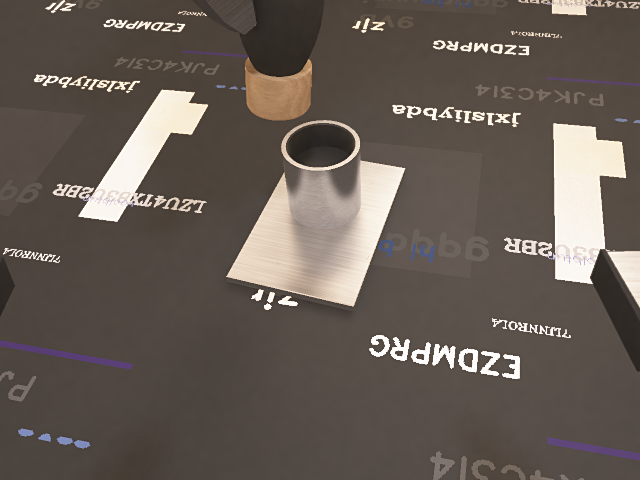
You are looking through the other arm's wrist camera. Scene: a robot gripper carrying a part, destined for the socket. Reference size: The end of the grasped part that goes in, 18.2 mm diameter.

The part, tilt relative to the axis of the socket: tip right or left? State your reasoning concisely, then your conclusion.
Tip at (278, 104)
20 mm back along its center line: (278, 37)
If it were straight, that would be at (270, 40)
The difference has a component of 8.6 px right
At about 3.81 px/mm, that's 8.6 / 3.81 = 2.3 mm
Its back end leans asin(2.3 / 20) = 7° that way, so its tip points left
=> Left
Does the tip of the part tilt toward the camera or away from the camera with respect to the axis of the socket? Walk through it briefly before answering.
Tip at (278, 104)
20 mm back along its center line: (278, 37)
If it were straight, that would be at (270, 40)
The difference has a component of 3.1 px away from the camera
At about 1.99 px/mm, that's 3.1 / 1.99 = 1.6 mm
Its back end leans asin(1.6 / 20) = 5° that way, so its tip points toward the camera
=> Toward
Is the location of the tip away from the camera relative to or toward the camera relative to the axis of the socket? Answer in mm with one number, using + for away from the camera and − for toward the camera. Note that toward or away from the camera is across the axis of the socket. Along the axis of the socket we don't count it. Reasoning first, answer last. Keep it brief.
Tip at (278, 104), socket at (320, 144)
Gap along the axis ≈ 18.7 mm
Pushed straight in, it lands at (285, 155)
Its miss has a component of 7.0 px toward the camera
Scale that way ≈ 2.08 px/mm
Offset = 7.0 / 2.08 = 3.4 mm
=> -3.4
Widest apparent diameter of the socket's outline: 67 px
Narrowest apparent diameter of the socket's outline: 42 px
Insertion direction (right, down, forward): [0.06, 0.68, 0.73]
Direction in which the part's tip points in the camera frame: [-0.05, 0.74, 0.67]
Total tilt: 8°
